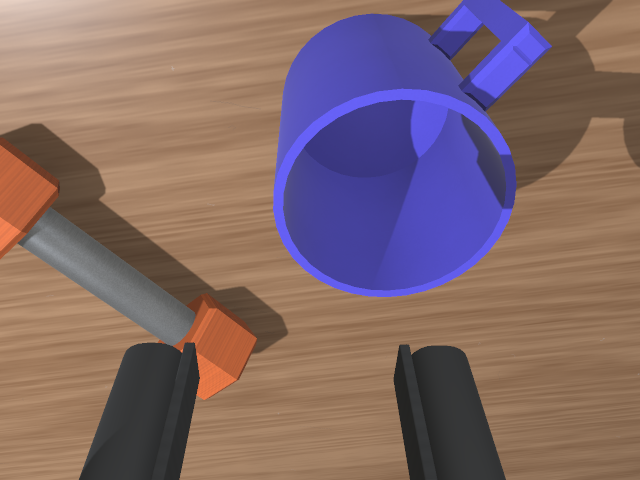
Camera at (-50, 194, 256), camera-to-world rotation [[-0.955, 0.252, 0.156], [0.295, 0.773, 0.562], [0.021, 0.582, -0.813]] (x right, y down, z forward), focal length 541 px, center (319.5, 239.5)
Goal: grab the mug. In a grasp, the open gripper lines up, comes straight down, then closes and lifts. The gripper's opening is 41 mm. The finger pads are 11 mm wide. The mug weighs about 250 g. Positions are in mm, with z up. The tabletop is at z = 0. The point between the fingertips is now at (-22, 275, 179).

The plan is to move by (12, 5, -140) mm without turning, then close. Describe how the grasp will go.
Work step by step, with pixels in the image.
Open fingertips: (230, 123) and (326, 125)
Their height above the table: 39 mm
Way in: clear.
The fingers overlap it by 56 mm from their tips.
Width at the pads: 4 mm
Once gripped, the pads press on it about 5° from head-on.
Weight: about 250 g
Center of mass: (386, 129), 44 mm horizontally from the middle of where it's gripped
The pads can hold that.
Answer: It's held firmly, and lifts cleanly.

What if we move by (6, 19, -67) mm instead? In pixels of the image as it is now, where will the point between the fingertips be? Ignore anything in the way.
(299, 246)

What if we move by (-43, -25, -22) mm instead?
(459, 151)

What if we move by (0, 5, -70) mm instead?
(304, 200)

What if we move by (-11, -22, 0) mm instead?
(313, 267)

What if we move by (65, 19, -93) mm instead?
(157, 244)
